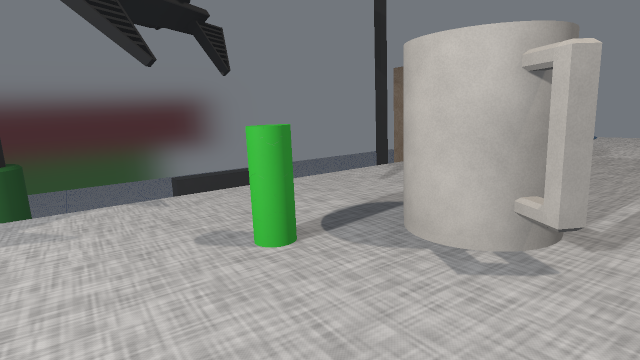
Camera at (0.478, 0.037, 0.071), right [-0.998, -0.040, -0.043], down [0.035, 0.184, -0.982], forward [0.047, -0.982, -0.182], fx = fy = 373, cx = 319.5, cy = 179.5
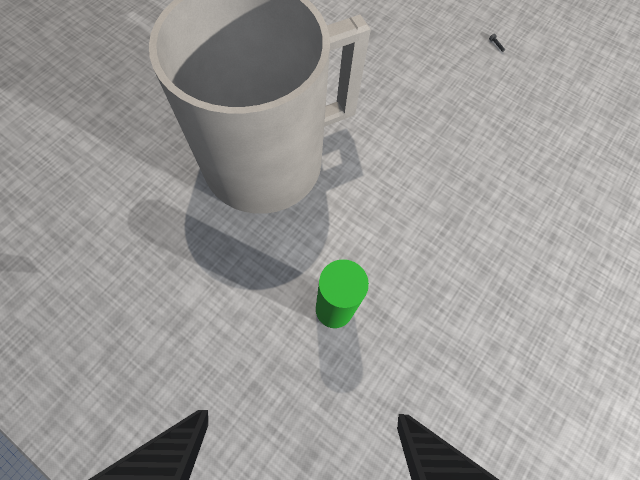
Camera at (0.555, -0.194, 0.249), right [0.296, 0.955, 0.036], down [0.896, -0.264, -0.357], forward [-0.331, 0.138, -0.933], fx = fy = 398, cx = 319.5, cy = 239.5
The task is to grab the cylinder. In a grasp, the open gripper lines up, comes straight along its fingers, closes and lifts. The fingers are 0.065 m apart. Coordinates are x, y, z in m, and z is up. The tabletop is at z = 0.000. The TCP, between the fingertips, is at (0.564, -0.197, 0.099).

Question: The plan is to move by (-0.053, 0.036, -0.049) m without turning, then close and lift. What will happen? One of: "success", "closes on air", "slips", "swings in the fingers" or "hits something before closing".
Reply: success
